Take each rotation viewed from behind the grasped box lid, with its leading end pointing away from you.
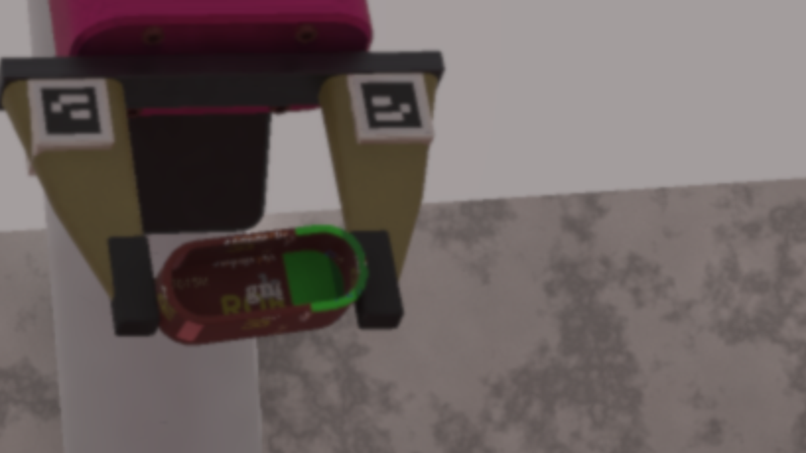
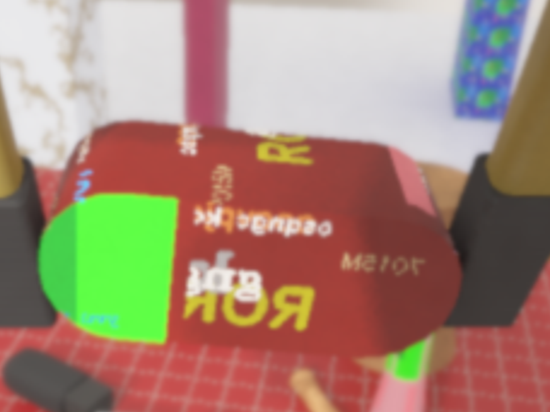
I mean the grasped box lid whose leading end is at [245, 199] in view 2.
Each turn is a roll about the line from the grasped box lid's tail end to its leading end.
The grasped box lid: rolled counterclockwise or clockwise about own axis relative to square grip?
Clockwise
